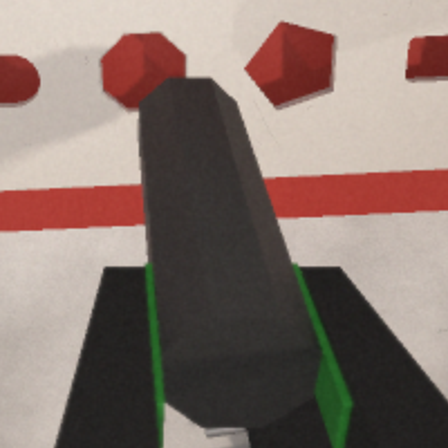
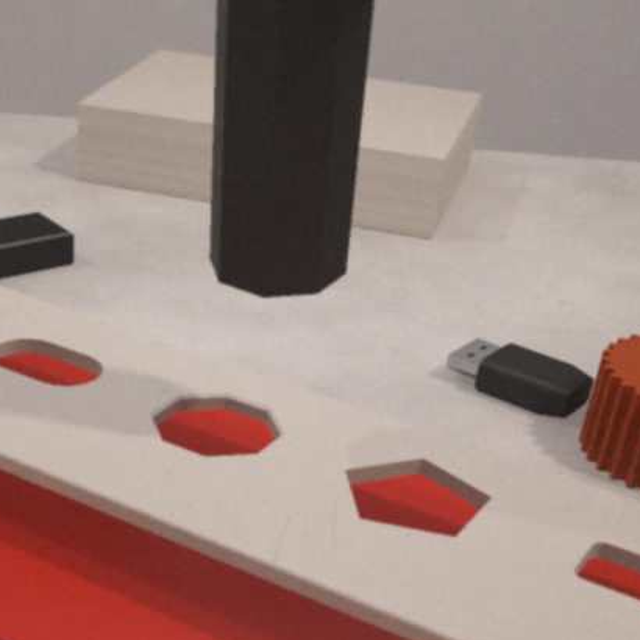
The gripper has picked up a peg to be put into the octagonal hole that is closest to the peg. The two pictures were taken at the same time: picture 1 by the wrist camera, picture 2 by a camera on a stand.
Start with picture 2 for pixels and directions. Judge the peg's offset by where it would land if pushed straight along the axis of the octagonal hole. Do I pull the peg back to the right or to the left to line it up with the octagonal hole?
left
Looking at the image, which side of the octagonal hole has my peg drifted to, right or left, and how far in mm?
Right, 8 mm
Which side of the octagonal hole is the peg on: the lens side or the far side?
the lens side
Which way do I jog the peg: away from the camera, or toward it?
away
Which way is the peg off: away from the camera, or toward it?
toward
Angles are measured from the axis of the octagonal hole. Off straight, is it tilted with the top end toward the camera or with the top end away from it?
Top toward
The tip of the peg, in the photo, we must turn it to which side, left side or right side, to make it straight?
left
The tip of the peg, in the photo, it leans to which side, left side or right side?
right
